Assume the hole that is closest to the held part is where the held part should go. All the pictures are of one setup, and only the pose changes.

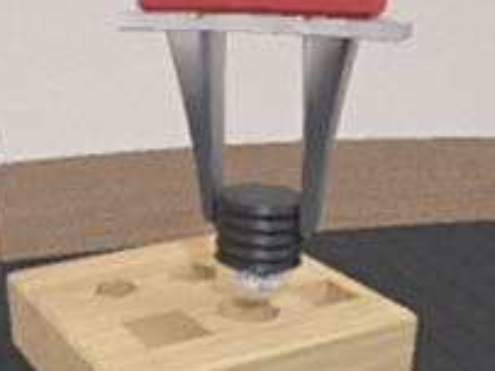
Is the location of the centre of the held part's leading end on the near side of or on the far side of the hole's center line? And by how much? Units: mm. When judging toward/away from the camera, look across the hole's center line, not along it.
near side, 1.2 mm
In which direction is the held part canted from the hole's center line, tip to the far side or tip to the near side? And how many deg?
0 deg
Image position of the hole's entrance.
(248, 309)

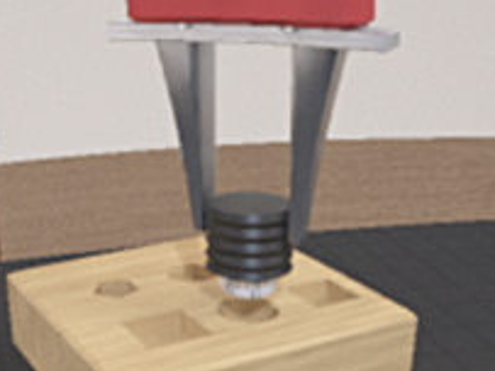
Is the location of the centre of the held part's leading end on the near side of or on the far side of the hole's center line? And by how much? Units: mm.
0.0 mm
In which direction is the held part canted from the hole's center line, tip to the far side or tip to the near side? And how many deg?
0 deg
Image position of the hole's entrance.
(248, 309)

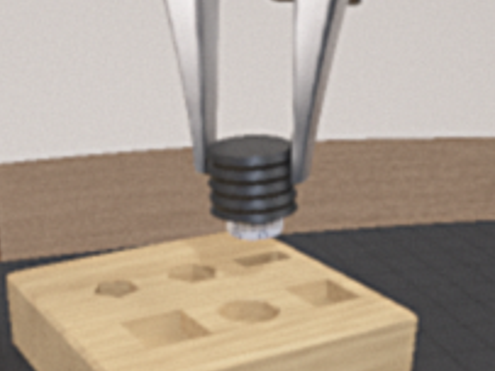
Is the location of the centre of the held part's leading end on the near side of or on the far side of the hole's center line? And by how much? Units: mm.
far side, 7.1 mm
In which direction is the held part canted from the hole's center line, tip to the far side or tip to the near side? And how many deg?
far side, 3 deg
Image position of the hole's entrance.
(248, 309)

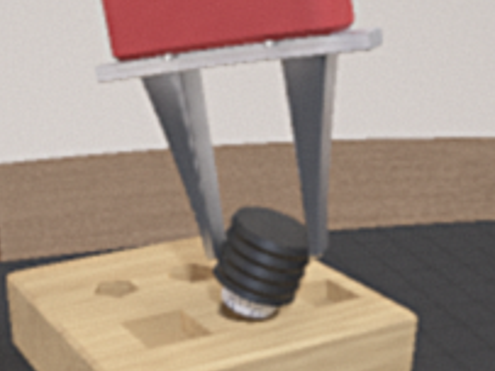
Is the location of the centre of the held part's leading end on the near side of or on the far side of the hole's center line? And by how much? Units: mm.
near side, 0.8 mm
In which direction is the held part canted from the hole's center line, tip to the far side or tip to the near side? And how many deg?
far side, 6 deg
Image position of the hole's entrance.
(248, 309)

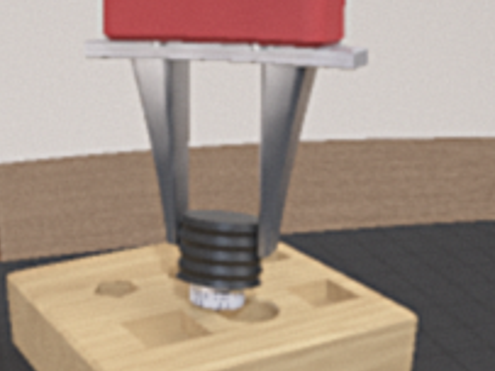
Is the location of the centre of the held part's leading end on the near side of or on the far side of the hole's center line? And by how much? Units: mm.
far side, 1.5 mm
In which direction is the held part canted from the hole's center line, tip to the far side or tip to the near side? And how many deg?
near side, 9 deg
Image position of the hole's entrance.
(248, 309)
